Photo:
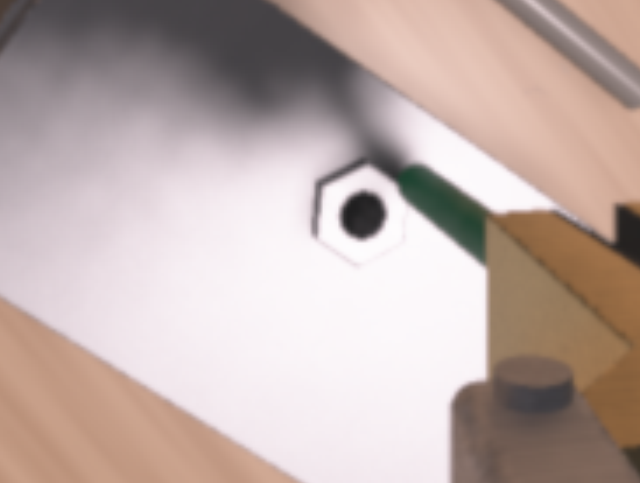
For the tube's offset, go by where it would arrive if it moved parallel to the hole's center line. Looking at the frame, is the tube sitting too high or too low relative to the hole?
Too high

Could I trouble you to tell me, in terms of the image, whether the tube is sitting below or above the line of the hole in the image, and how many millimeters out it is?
Above, 3.9 mm

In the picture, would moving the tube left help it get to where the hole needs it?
Yes

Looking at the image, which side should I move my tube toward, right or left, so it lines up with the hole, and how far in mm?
Left, 7.7 mm
